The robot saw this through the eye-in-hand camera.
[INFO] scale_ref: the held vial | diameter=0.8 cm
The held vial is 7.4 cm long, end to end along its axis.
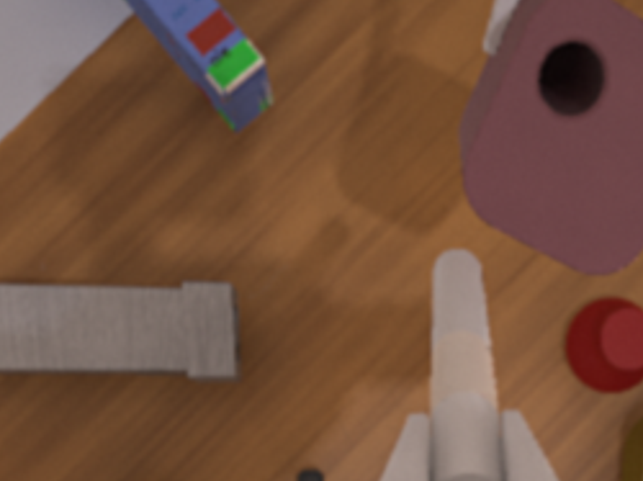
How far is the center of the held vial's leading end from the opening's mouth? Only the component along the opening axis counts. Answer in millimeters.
Unclear when looking along the axis: probably 0 to 11 mm. A side view would help.
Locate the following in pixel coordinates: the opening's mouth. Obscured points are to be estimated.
(571, 80)
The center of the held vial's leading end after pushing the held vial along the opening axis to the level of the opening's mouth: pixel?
(457, 267)
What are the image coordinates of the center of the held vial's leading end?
(457, 271)
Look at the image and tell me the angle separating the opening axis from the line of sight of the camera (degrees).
10°
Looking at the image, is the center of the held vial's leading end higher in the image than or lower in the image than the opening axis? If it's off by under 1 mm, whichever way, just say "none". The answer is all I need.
Lower
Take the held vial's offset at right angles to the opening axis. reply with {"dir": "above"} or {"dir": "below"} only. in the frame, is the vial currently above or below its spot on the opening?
{"dir": "below"}
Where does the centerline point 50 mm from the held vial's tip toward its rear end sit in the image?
(464, 401)
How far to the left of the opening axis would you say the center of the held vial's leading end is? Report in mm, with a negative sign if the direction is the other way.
19
